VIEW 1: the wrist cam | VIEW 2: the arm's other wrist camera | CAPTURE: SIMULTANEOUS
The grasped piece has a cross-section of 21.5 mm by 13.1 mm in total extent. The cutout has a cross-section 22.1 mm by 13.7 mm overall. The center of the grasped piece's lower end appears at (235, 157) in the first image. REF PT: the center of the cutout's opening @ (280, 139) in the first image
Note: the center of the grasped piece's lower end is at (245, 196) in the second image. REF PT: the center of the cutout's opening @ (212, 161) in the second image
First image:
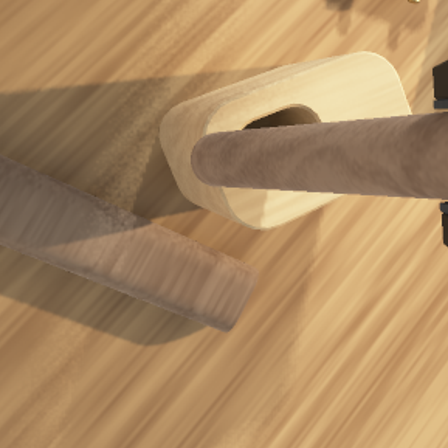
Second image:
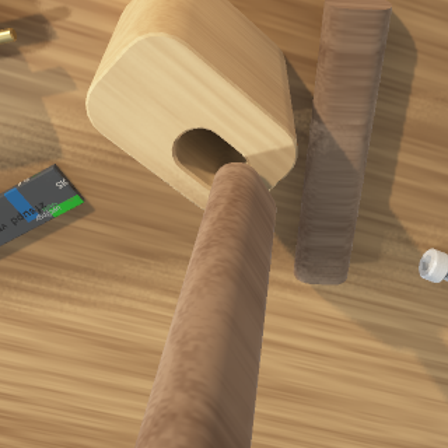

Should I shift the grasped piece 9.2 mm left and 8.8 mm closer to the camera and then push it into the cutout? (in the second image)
No. Tilt the grasped piece's back end 6° right and 5° farther from the camera, pivoting on its tip. Turn it 17° counterclockwise, as seen from its back end. Then make that move, and guide it straight in.
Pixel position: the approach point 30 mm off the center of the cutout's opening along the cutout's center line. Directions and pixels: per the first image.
(321, 142)
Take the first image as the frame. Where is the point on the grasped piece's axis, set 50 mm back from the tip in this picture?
(334, 155)
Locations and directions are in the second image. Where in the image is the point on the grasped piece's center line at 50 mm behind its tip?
(223, 306)
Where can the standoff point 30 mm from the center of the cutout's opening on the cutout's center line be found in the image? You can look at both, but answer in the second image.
(207, 226)
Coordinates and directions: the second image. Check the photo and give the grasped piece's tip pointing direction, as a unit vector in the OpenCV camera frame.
[0.10, -0.43, 0.90]
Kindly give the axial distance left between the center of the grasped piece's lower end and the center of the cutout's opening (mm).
3.3 mm
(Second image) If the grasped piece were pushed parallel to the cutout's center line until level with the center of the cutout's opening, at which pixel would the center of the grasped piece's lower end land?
(245, 189)
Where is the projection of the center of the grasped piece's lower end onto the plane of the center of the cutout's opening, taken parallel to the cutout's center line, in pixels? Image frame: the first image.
(231, 157)
